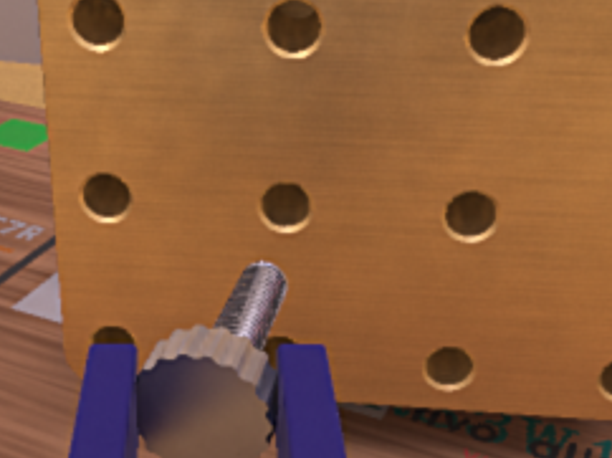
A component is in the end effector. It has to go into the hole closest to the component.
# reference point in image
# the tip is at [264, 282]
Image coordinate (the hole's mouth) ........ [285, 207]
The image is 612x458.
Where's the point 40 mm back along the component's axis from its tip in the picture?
[211, 392]
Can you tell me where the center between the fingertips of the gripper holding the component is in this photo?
[207, 385]
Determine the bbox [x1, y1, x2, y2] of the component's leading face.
[241, 261, 287, 303]
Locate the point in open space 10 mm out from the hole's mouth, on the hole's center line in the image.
[283, 227]
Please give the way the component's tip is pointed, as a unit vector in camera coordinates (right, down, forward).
[0.27, -0.43, 0.86]
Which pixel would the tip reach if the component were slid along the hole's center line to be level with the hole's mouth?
[272, 211]
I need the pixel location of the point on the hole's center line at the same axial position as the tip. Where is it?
[278, 278]
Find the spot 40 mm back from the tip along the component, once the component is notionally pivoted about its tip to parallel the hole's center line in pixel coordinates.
[250, 404]
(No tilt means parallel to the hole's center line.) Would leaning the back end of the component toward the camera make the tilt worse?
Yes
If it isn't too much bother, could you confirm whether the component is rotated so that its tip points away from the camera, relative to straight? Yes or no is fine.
Yes
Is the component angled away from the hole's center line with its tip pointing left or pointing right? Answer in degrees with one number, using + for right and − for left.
10
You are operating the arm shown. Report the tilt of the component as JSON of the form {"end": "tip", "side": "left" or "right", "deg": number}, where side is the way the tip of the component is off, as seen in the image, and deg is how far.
{"end": "tip", "side": "right", "deg": 10}
